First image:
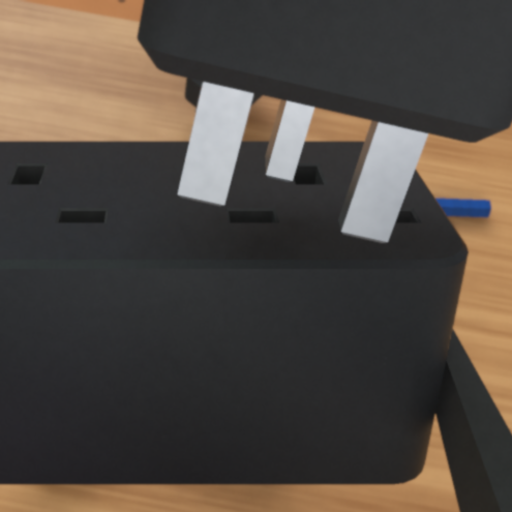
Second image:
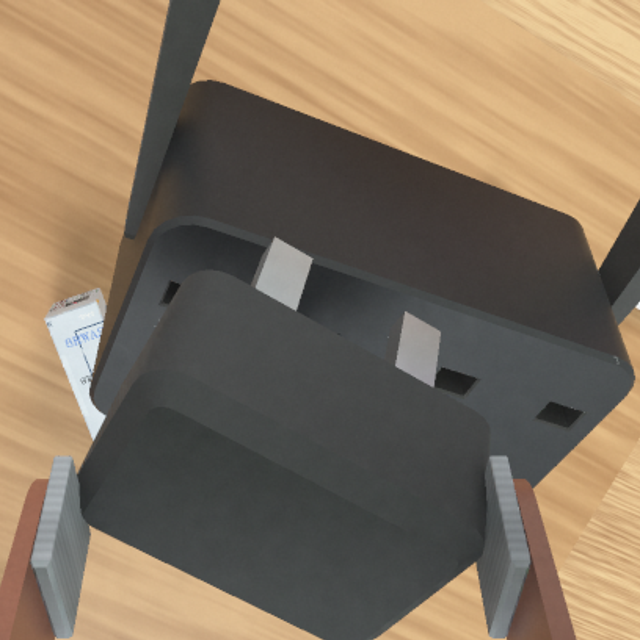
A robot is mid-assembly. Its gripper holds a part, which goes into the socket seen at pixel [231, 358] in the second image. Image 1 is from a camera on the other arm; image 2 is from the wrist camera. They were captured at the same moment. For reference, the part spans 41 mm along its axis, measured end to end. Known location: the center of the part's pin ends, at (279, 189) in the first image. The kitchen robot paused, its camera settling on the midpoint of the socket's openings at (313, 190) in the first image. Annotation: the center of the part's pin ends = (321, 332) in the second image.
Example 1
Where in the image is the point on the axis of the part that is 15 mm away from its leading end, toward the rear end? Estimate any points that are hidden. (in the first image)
(308, 87)
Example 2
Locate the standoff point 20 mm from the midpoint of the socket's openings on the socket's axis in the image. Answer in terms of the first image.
(324, 71)
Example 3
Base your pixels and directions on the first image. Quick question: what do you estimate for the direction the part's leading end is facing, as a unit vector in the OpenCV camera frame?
[-0.20, 0.85, 0.49]
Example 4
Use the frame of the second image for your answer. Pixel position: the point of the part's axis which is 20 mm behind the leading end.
(296, 422)
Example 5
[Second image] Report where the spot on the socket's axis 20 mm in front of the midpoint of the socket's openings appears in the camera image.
(225, 448)
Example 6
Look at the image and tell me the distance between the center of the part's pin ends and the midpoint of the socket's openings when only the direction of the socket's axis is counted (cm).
0.82
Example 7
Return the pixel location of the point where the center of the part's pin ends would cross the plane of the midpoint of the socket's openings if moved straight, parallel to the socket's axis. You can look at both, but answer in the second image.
(320, 297)
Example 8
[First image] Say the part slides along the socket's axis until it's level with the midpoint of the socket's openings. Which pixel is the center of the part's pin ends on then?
(275, 240)
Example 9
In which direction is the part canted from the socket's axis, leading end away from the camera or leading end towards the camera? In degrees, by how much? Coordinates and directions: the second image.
3° away
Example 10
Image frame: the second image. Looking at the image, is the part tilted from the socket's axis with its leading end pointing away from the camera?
yes
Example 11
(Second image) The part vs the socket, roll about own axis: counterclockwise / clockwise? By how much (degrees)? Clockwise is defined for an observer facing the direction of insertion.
5° clockwise
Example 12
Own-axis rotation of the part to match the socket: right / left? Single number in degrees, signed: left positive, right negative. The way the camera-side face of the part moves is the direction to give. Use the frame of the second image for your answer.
5
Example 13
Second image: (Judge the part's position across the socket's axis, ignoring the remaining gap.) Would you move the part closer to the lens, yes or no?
No
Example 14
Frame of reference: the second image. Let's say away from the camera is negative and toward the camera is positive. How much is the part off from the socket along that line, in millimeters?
+14.0 mm
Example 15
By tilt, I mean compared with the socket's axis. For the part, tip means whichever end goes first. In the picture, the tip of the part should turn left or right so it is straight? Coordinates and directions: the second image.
left
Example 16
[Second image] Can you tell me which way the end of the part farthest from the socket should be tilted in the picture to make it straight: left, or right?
Right
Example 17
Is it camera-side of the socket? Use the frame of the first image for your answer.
Yes.
